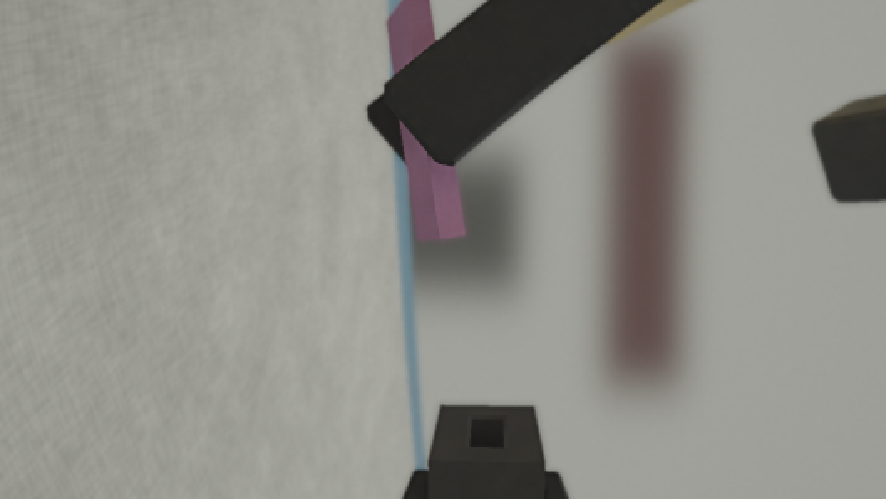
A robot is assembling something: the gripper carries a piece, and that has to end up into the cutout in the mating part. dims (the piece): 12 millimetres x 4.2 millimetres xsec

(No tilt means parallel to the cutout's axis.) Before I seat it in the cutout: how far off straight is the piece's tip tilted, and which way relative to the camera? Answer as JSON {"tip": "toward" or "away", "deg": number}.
{"tip": "toward", "deg": 3}
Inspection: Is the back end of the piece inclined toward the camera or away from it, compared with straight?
The back end is inclined 3° away from the camera.
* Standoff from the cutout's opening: 32.7 mm
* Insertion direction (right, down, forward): [-0.01, 1.00, 0.08]
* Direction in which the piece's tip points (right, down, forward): [0.15, 0.99, 0.04]
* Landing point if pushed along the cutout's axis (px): [441, 430]
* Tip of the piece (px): [440, 238]
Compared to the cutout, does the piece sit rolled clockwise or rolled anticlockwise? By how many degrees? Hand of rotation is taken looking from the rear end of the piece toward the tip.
Anticlockwise, 24°
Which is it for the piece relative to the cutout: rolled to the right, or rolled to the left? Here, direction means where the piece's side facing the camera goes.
Right
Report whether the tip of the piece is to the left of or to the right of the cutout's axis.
Left
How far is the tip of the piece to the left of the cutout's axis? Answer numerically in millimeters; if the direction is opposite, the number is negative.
7.9
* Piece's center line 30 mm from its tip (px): [413, 57]
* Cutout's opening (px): [487, 430]
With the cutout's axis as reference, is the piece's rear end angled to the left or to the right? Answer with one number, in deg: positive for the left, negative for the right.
9
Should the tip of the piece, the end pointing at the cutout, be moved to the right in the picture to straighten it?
No
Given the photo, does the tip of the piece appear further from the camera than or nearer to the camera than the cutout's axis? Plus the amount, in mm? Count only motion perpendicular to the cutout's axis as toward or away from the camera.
0.0 mm
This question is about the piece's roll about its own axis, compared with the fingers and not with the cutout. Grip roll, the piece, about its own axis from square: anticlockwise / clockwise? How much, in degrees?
Anticlockwise, 3°
